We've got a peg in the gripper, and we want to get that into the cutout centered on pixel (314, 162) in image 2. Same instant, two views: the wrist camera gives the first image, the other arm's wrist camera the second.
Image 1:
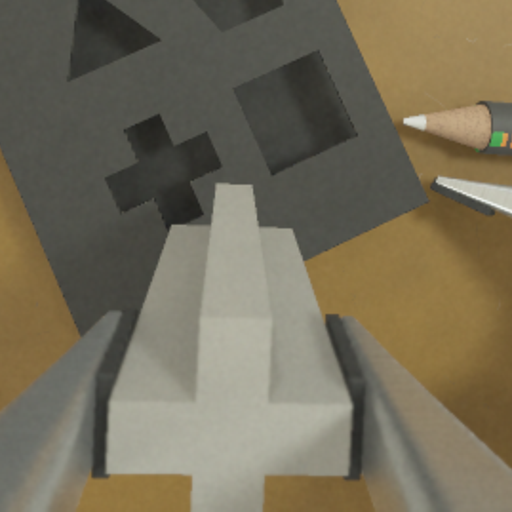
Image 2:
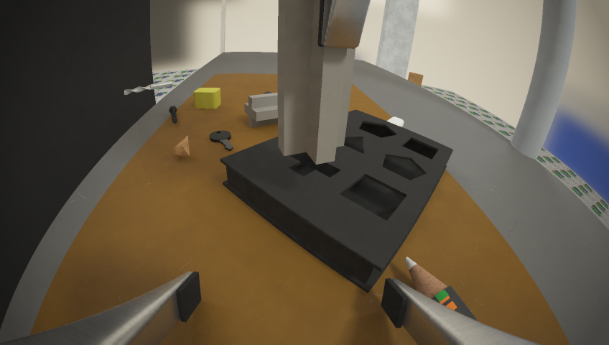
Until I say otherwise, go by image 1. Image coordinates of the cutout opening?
[163, 172]

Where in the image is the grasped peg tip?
[231, 244]

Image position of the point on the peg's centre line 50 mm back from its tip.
[230, 349]

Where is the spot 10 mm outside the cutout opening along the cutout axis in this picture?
[158, 177]

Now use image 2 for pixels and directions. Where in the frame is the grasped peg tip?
[311, 146]

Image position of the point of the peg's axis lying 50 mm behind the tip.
[317, 41]

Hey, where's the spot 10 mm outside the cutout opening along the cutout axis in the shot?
[315, 148]

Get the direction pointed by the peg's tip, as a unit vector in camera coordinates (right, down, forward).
[-0.04, 0.81, 0.59]

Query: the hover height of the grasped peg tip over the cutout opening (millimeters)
24.3 mm

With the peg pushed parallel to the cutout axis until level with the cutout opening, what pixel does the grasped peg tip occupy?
[306, 185]

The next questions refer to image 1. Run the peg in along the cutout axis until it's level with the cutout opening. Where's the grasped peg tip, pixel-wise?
[232, 221]

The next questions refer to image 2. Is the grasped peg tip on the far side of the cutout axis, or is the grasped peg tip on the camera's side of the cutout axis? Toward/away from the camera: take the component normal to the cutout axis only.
Camera's side

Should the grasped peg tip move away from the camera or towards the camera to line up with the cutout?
Away

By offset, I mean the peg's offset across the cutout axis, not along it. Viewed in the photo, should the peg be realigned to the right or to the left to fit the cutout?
Right

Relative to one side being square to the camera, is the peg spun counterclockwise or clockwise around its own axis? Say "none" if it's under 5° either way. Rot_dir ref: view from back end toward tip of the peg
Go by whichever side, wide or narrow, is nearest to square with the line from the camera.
Counterclockwise

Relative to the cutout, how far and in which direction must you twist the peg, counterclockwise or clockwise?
Twist it 27° counterclockwise.

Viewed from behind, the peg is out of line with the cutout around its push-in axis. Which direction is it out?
Clockwise

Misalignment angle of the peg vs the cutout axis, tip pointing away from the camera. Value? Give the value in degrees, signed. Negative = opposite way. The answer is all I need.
3

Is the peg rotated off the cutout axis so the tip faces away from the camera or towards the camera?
Away

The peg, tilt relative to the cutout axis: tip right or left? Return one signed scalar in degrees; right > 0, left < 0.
3

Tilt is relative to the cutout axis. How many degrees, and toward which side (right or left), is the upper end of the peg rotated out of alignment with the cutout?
3° to the left
